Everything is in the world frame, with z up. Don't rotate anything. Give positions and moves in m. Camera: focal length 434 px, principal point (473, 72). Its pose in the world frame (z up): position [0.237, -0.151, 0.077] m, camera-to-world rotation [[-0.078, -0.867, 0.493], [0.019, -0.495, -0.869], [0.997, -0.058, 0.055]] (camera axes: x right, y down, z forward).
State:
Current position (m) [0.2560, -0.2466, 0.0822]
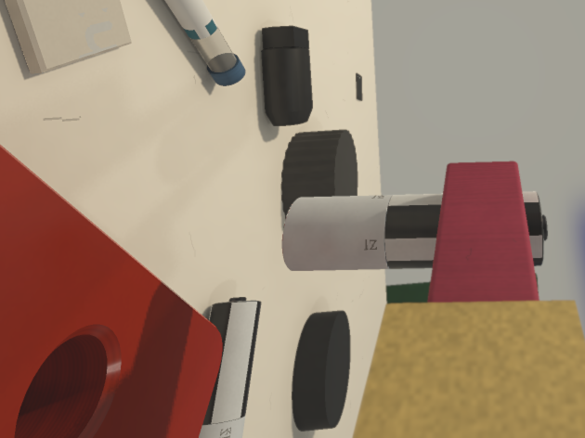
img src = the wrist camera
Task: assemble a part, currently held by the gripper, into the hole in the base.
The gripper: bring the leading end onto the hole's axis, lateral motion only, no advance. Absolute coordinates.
[0.2329, -0.2291, 0.0822]
